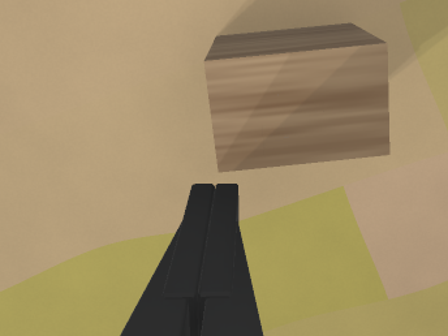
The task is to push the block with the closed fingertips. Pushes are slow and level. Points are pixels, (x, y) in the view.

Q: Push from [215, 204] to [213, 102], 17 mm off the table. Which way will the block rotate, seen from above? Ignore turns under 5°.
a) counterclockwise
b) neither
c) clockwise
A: c
